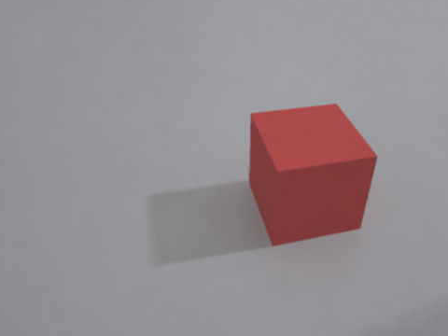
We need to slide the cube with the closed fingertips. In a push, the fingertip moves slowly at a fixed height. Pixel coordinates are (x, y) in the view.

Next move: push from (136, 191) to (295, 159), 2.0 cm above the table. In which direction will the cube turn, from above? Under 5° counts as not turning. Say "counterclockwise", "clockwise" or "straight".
clockwise
